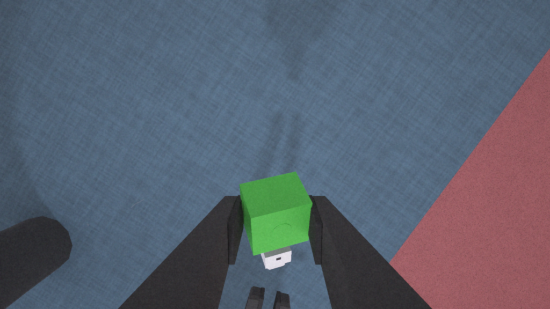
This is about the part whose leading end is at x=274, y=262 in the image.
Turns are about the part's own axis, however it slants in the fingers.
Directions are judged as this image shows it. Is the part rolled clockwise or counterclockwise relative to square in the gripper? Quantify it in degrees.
counterclockwise, 17.7 degrees
